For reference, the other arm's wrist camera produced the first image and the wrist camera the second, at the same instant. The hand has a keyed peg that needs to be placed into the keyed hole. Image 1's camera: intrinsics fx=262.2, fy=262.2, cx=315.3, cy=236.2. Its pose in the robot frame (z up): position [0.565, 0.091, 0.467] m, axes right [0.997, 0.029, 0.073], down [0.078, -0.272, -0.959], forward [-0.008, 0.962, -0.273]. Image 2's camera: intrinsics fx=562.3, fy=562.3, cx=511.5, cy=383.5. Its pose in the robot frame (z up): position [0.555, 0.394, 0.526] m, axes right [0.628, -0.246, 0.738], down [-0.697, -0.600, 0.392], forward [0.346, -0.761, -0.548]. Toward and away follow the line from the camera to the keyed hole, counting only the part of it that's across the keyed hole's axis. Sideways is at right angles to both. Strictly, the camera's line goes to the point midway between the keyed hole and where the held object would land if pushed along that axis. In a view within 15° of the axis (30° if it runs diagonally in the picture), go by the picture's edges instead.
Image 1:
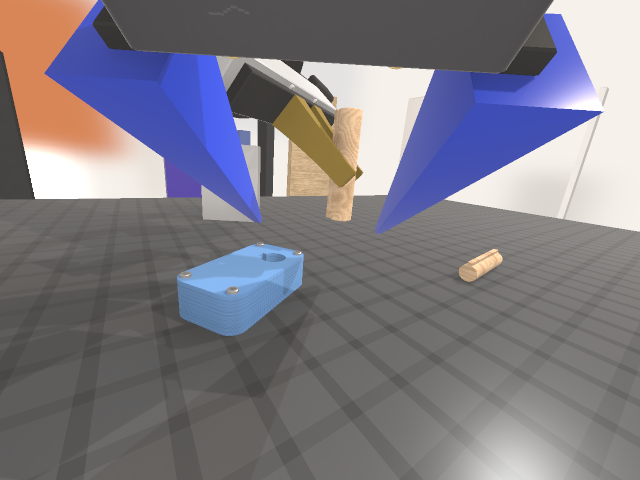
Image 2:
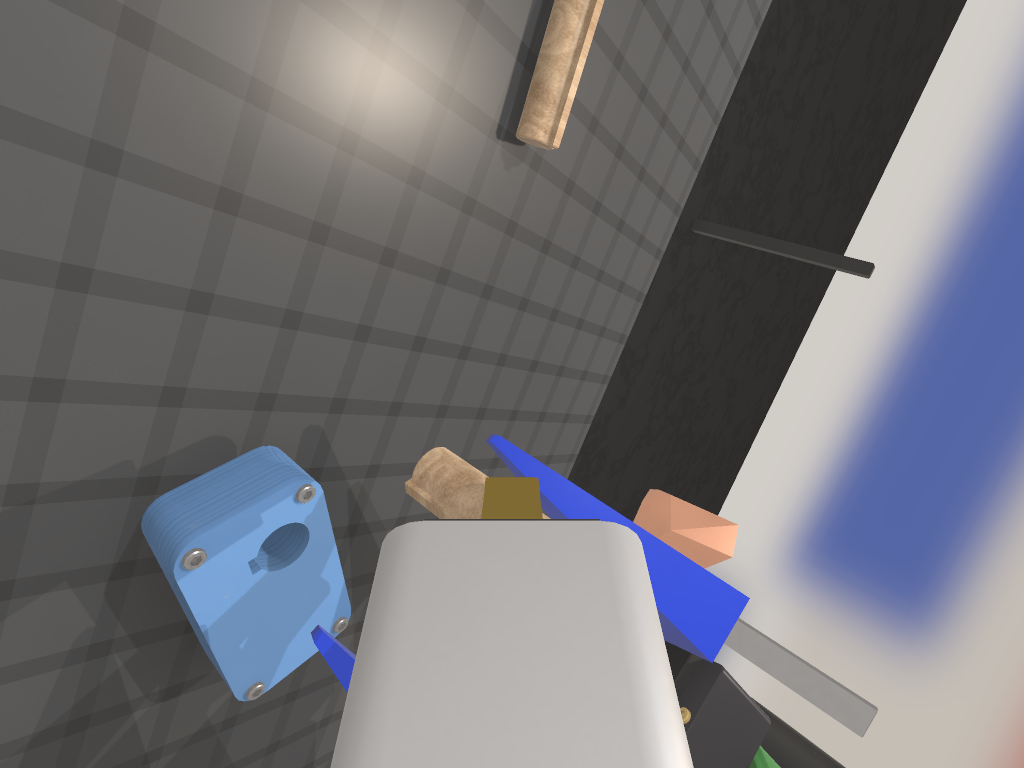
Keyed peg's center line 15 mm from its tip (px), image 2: (467, 495)
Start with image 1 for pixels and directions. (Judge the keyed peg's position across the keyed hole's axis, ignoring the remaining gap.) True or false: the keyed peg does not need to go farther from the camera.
True
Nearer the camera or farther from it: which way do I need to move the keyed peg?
Nearer the camera.
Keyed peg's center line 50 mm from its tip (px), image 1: (347, 140)
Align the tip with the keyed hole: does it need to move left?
Yes
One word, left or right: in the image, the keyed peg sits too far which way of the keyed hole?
right
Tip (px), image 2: (430, 468)
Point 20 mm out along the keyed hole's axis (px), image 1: (274, 228)
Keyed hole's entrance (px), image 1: (273, 257)
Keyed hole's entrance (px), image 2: (284, 547)
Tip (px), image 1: (340, 219)
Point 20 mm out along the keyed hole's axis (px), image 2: (321, 586)
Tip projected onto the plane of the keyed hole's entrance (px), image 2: (372, 426)
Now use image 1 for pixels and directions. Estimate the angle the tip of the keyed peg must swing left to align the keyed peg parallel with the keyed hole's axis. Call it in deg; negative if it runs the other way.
0
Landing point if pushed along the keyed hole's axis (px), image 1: (336, 257)
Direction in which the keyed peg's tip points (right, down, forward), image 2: [-0.74, -0.39, 0.55]
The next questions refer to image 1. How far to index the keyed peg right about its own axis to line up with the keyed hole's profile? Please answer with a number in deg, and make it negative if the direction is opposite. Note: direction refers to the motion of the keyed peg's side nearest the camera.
-2
